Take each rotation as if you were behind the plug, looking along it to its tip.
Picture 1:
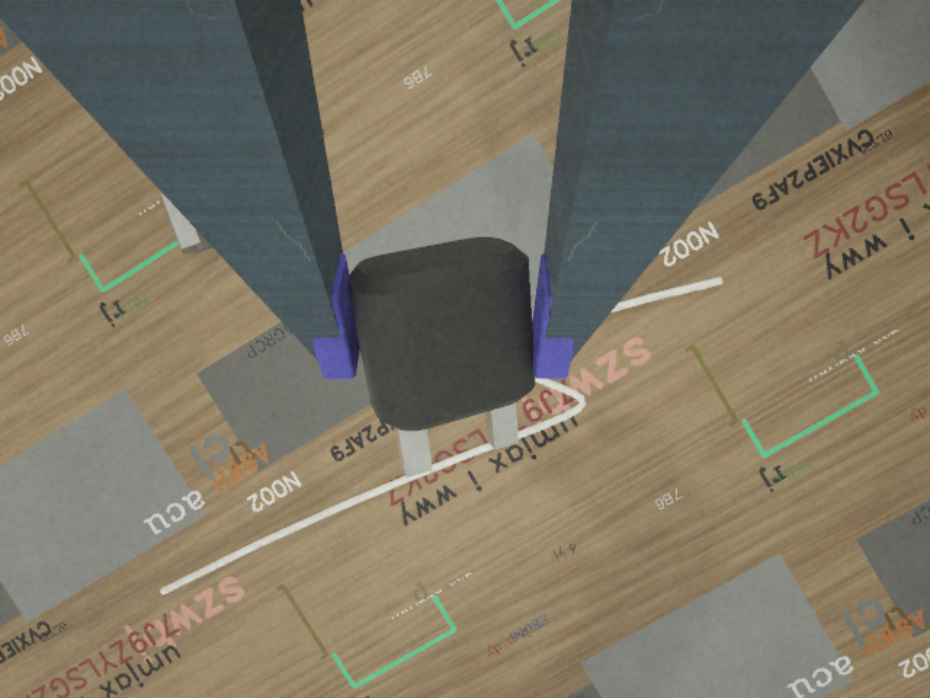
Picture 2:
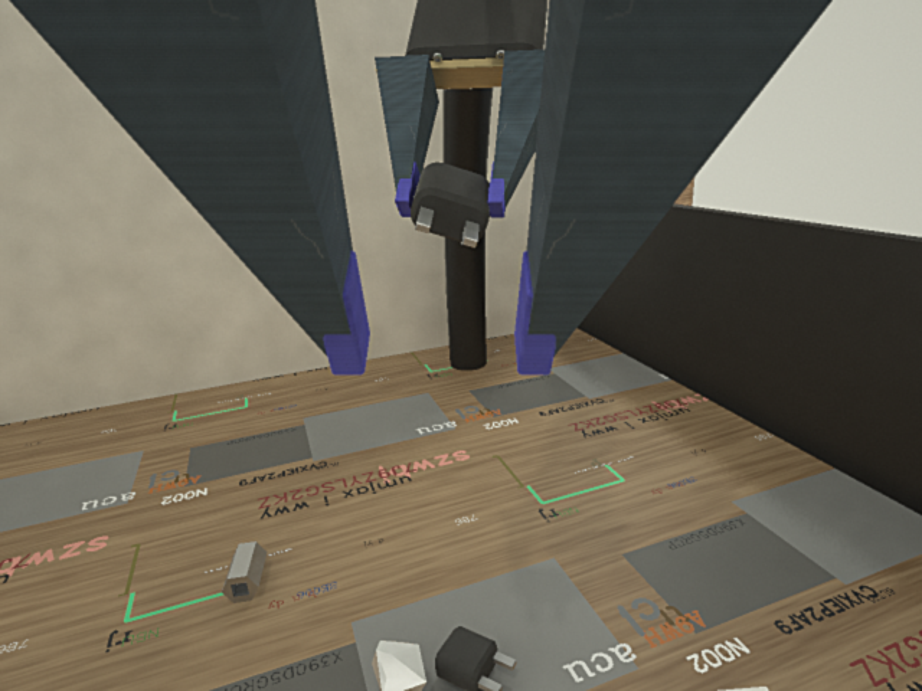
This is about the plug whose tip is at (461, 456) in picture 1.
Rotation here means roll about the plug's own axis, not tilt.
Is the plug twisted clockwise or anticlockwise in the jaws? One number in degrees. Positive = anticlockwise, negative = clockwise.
+21.3

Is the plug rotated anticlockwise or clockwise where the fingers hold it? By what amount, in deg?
Anticlockwise, 21.3°
